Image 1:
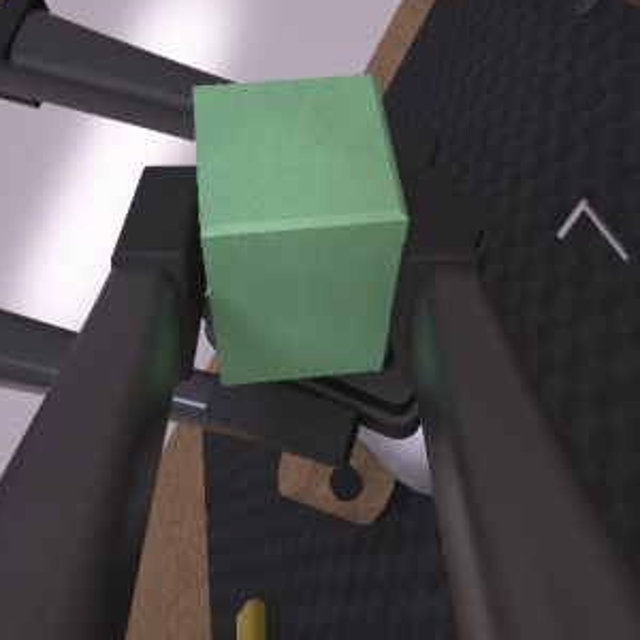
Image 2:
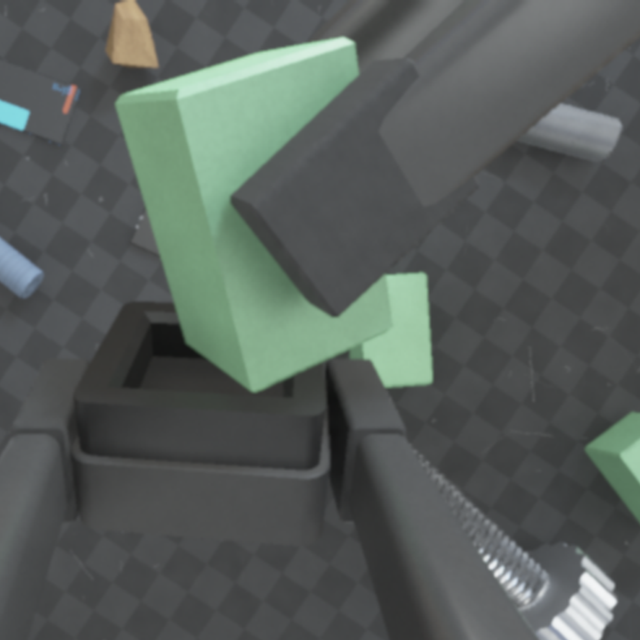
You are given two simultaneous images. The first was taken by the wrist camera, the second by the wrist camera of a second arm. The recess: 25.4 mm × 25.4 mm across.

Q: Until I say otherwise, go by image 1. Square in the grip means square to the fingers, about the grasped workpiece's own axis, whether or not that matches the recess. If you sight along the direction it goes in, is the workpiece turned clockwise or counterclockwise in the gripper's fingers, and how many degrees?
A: Counterclockwise, 7 degrees
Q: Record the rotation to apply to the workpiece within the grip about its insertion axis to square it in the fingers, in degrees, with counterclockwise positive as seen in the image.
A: -7°
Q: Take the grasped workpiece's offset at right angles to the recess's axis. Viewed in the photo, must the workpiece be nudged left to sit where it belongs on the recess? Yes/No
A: No
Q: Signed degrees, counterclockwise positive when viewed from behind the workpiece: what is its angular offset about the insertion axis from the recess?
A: +32
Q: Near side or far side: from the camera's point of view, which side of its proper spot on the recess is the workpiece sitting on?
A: Near side
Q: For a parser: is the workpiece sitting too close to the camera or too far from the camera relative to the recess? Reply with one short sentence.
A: It is too close to the camera.
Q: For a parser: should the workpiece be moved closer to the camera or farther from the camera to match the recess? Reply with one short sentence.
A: It should be moved farther from the camera.
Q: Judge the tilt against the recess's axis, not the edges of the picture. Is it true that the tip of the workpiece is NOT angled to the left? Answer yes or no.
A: no
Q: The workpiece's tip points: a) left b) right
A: a
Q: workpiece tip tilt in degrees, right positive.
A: -10
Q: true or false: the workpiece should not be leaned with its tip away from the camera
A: false
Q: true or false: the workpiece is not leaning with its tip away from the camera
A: true
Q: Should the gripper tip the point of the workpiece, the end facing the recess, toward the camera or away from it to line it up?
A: Away from it
